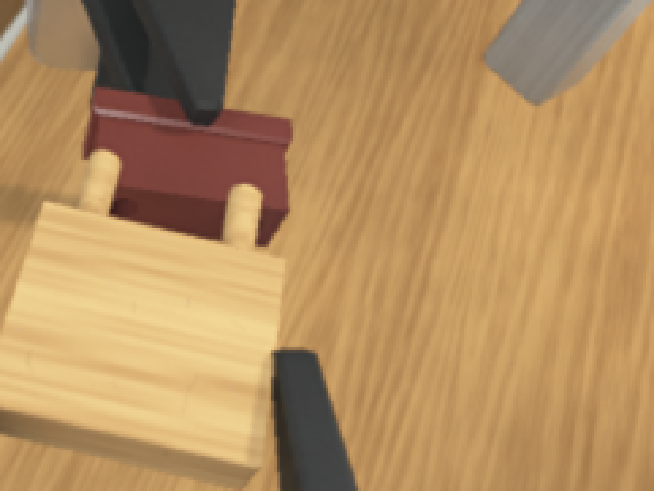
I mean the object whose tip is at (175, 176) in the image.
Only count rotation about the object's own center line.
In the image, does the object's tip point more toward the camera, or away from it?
Away
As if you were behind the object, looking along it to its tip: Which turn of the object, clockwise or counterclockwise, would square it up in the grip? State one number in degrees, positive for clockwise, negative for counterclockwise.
-7.7
